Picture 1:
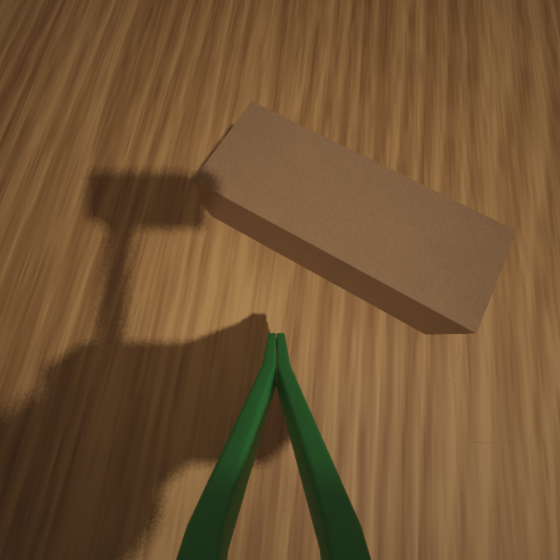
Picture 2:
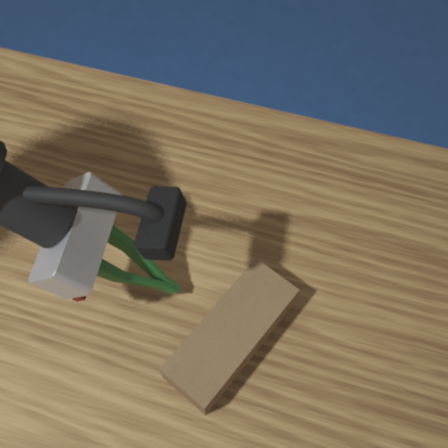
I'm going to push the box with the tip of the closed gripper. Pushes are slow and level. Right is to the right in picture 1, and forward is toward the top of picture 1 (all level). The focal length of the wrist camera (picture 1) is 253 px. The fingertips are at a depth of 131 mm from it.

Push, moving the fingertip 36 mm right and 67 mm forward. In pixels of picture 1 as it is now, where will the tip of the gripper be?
(338, 225)

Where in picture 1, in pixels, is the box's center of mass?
(342, 222)

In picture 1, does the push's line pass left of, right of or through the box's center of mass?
Through it

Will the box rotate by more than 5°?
No

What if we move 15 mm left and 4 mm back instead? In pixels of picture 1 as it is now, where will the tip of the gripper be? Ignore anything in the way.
(247, 352)

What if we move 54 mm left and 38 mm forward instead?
(177, 272)

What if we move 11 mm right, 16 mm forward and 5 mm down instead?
(296, 314)

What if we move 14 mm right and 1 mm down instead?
(303, 344)
